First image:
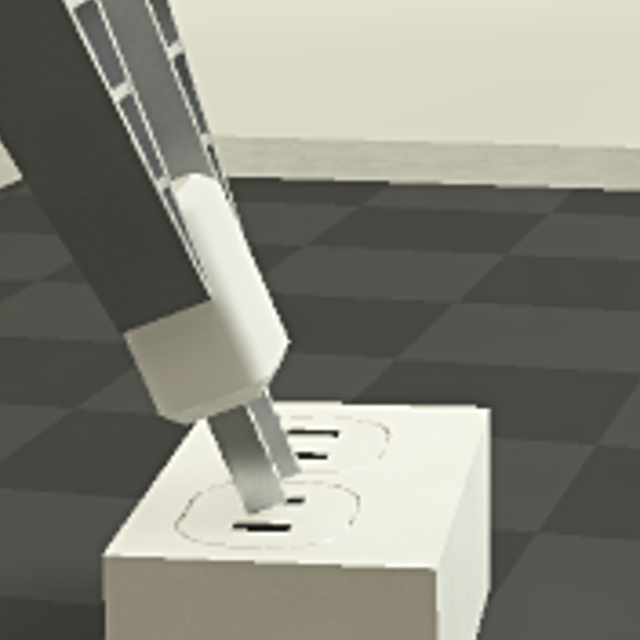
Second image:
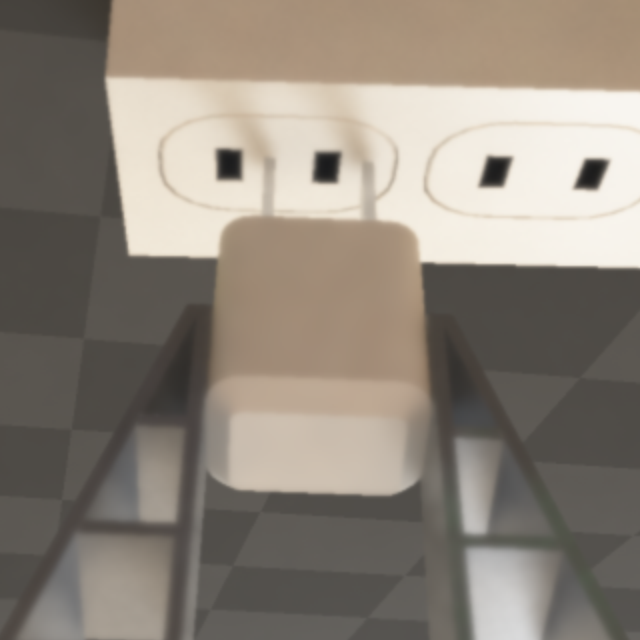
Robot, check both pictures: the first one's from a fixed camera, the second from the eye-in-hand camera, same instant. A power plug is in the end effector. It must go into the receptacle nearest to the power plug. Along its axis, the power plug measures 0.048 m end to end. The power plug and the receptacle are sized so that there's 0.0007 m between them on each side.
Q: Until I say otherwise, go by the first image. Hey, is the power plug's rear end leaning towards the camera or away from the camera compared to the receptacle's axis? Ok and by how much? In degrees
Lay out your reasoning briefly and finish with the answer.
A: If it were straight, the power plug would be seen about 72° from end-on
It's seen about 76° from end-on
Its rear end leans 76 - 72 = 4° away from the camera, so its tip points towards the camera
Final answer: away, 4 deg
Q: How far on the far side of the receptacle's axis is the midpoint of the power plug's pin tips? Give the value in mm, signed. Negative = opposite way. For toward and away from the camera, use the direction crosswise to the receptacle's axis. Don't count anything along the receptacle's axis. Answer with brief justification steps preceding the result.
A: The first image: tip at x=276, y=493, receptacle at x=269, y=513
The second image: tip at x=318, y=176, receptacle at x=277, y=166
Let g be the gap along the axis, d the offset away from the first image's camera, and s the offset to the right in the first image
s ≈ 1.1 mm
In the first image it looks 2.9 mm out along the axis: 0.95 g + 0.31 d = 2.9
In the second image it looks 5.3 mm across the axis (right is positive): 0.99 d + 0.16 s = 5.3
Solving: g = 1.4 mm, d = 5.2 mm
Final answer: 5.2
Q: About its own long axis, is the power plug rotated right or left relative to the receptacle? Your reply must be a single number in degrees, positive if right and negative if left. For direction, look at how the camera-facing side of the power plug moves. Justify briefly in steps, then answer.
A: Across its tip, its midline runs from x=256, y=500 to x=295, y=486
Matched to the receptacle, that would run from x=256, y=500 to x=295, y=486
So it's rolled about 0°
Final answer: 0
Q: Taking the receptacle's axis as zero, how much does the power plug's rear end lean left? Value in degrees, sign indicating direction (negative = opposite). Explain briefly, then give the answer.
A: Tip at x=276, y=493
20 mm back along its center line: x=222, y=371
If it were straight, that would be at x=273, y=362
The difference has a component of 50.9 px left
At about 6.9 px/mm, that's 50.9 / 6.9 = 7.4 mm
Its rear end leans asin(7.4 / 20) = 22° that way, so its tip points right
Final answer: 22
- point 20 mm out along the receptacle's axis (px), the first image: x=265, y=380
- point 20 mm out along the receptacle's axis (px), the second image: x=275, y=305
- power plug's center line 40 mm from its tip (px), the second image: x=316, y=401
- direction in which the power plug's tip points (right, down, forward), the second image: [0.01, -0.62, 0.79]
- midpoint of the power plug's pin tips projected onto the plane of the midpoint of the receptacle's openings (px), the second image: x=318, y=168
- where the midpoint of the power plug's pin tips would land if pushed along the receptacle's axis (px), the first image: x=276, y=502
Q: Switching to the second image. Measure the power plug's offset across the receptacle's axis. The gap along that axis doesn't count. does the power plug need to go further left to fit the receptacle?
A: yes
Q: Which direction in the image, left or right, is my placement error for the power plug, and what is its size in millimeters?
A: Right, 5.3 mm
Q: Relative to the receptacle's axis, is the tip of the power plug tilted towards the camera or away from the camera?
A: away
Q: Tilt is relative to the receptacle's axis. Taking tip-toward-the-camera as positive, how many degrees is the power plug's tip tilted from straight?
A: -22 degrees
